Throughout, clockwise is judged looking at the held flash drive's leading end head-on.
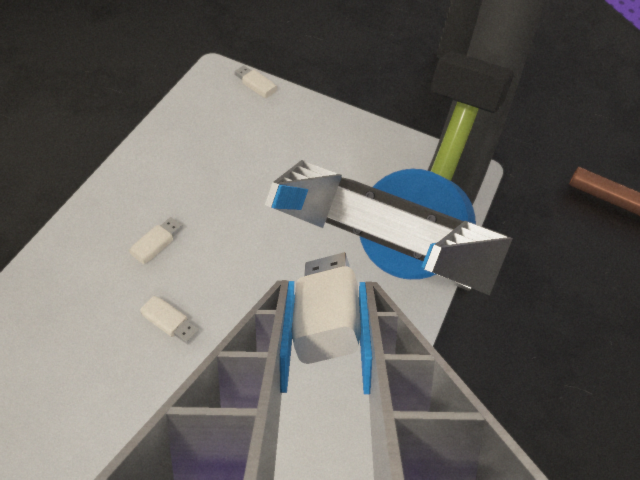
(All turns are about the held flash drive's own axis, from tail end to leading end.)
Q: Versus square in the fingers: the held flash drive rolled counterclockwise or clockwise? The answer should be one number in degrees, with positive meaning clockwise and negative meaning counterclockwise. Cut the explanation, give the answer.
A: 17.2

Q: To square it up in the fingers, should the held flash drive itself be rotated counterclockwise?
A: yes
